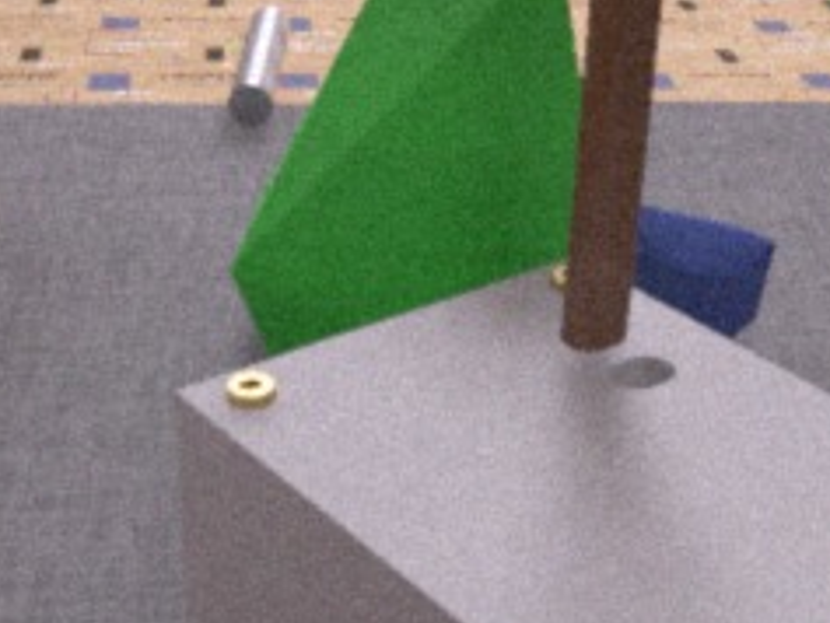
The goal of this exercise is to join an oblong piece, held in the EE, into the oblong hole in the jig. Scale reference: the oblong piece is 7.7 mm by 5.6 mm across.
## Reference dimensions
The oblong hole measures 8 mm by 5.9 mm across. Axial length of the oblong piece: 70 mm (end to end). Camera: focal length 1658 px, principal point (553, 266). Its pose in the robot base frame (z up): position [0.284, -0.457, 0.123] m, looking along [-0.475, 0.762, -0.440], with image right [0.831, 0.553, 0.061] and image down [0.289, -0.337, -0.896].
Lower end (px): (594, 335)
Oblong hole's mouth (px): (641, 372)
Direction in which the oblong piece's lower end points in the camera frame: [-0.07, 0.87, 0.49]
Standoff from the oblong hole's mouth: 0.0024 m
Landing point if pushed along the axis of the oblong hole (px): (592, 355)
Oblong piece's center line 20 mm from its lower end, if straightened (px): (607, 165)
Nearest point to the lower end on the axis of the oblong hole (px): (643, 352)
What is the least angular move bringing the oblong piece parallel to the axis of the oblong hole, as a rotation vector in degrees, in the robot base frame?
[-2, -2, 0]
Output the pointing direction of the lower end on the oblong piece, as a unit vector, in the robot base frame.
[-0.04, 0.04, -1.00]
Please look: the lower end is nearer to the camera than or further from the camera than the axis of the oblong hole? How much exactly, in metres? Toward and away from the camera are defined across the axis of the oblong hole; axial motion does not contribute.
0.0027 m further
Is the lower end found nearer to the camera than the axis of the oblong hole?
No
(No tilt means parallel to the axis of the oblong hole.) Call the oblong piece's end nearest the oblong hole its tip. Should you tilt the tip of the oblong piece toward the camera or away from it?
toward
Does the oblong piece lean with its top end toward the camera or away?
toward
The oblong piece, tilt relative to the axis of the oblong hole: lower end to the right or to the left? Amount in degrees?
1° left
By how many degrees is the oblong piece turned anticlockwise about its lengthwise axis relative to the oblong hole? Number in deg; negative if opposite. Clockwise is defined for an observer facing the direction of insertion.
-3
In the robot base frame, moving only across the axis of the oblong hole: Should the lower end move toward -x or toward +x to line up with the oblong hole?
+x
